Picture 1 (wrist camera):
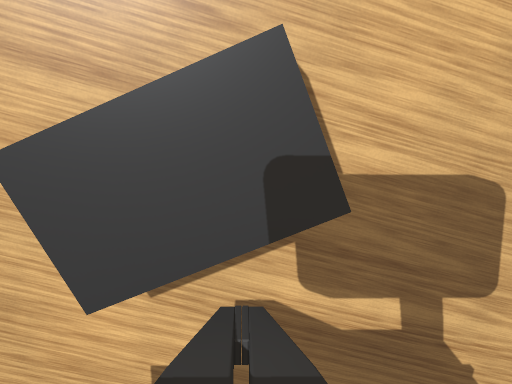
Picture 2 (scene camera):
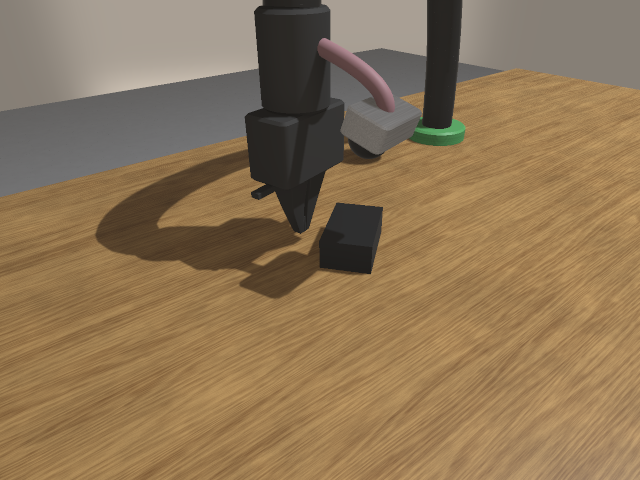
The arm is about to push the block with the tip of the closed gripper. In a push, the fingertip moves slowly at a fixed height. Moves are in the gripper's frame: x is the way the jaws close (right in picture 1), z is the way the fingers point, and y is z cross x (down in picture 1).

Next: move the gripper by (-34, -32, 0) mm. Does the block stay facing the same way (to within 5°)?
No
